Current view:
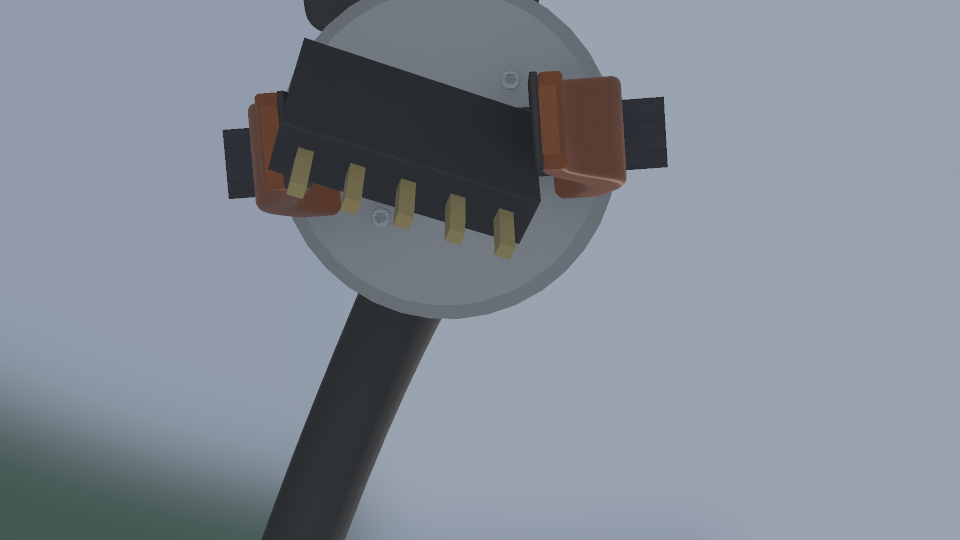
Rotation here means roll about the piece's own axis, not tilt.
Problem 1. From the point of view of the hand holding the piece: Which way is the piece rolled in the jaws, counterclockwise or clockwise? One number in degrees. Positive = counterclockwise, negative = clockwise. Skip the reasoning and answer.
+25

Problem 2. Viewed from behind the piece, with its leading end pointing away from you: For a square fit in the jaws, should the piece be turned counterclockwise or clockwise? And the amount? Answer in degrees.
25° clockwise

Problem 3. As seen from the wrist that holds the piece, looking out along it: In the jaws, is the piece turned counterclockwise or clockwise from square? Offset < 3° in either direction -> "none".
counterclockwise

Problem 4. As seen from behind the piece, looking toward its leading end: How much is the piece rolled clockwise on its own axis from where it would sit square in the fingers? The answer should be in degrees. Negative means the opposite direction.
-25
